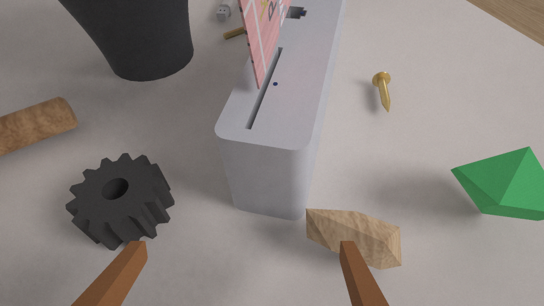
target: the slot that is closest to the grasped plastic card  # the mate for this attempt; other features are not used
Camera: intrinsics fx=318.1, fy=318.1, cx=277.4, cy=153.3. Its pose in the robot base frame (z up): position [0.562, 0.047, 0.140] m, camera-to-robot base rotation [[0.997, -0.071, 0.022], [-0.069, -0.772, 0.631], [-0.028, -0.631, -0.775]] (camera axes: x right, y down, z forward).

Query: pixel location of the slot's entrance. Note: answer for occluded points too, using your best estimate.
(266, 83)
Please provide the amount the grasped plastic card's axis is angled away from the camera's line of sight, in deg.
44°
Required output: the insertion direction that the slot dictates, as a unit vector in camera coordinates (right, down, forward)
[0.03, 0.63, 0.78]
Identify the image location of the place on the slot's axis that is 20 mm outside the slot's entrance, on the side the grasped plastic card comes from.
(263, 40)
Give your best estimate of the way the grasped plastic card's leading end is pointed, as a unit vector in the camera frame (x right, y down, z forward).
[0.08, 0.40, 0.91]
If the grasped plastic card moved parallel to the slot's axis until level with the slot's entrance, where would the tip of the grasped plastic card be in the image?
(277, 58)
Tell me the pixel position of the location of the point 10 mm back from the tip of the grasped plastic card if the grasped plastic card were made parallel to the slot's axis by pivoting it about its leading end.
(275, 18)
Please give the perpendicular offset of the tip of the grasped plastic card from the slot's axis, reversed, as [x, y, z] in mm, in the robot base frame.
[-5.9, -17.4, 0.0]
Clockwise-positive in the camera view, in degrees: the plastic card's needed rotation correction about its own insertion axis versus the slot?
-3°
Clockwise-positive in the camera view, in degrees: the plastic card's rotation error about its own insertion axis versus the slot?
3°
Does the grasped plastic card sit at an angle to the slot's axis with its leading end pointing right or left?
right
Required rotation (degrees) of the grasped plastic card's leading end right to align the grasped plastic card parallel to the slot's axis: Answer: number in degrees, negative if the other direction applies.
-3
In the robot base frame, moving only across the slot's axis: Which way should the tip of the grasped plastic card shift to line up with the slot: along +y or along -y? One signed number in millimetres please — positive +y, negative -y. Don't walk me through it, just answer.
-17.4
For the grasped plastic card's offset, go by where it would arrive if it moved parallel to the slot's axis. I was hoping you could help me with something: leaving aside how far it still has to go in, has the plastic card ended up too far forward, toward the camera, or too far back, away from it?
back
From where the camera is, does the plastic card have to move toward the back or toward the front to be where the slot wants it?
front
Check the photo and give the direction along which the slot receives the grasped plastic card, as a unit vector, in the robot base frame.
[0.00, 0.00, -1.00]
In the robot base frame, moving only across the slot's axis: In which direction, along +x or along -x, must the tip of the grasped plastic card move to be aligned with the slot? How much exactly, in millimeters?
-x, 5.9 mm
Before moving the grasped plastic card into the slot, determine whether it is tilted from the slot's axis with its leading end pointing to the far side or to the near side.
far side
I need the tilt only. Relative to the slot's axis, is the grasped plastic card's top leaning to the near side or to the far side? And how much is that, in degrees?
near side, 15°
